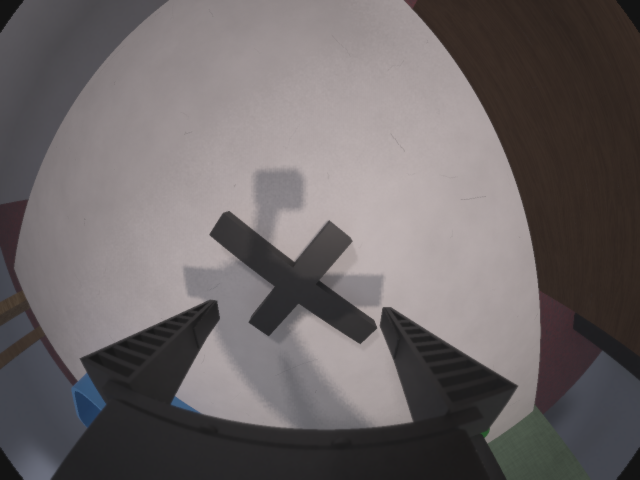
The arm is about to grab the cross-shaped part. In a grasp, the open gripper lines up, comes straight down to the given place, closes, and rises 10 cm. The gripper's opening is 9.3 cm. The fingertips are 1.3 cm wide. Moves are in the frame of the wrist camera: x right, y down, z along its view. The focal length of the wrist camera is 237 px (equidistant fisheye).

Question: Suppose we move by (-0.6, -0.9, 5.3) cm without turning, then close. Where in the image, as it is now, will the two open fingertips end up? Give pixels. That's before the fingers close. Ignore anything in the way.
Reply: (237, 279) and (356, 284)

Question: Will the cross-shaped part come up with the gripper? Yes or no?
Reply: Yes
